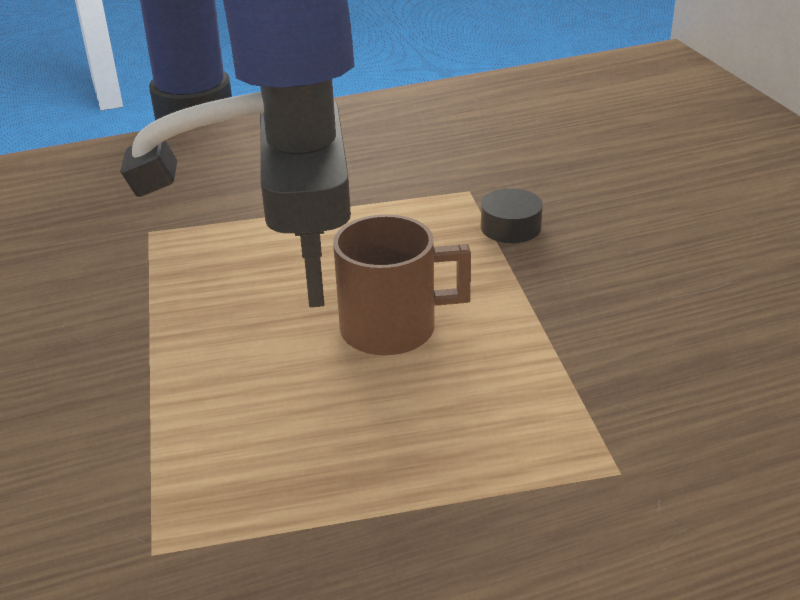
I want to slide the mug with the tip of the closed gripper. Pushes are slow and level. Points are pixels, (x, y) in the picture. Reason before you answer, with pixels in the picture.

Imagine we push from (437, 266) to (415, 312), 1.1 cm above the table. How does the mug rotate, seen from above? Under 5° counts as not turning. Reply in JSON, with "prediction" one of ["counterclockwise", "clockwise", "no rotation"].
Center of mass: (393, 289)
Looking along the push, its line passes 1.5 cm left of the center of mass.
Pushing on the left turns it clockwise.
Answer: {"prediction": "clockwise"}
